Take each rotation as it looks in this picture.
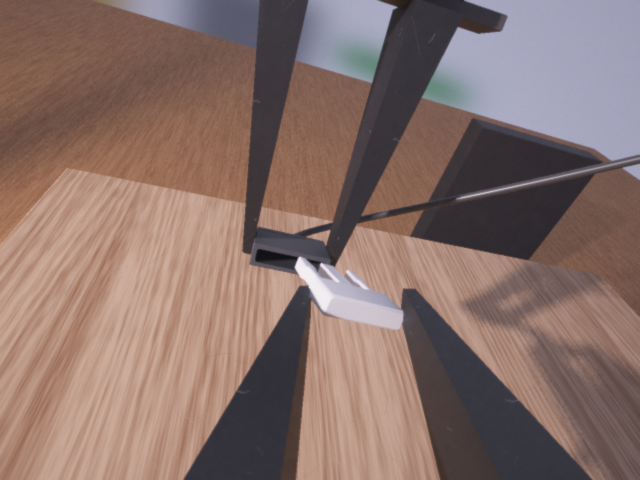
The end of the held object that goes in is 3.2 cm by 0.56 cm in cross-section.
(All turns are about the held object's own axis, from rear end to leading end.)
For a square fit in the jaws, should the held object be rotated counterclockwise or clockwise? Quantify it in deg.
counterclockwise, 22.8°
